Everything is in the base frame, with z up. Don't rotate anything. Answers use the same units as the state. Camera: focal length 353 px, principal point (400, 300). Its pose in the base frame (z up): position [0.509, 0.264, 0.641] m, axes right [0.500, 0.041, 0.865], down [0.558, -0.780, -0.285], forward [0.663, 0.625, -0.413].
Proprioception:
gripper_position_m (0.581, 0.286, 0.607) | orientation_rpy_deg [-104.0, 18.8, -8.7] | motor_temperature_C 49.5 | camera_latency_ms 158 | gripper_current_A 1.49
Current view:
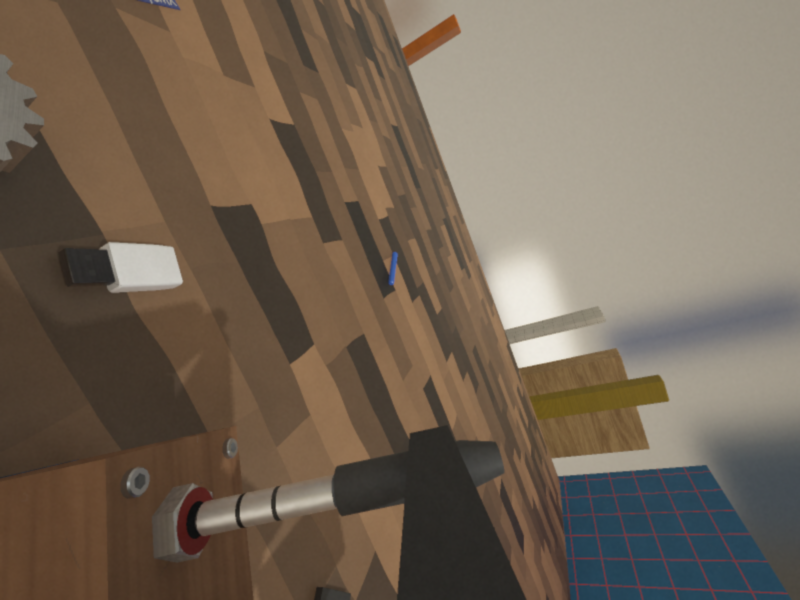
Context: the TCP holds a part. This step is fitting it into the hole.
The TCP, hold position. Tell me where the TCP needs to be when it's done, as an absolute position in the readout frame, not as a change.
(0.581, 0.286, 0.607)
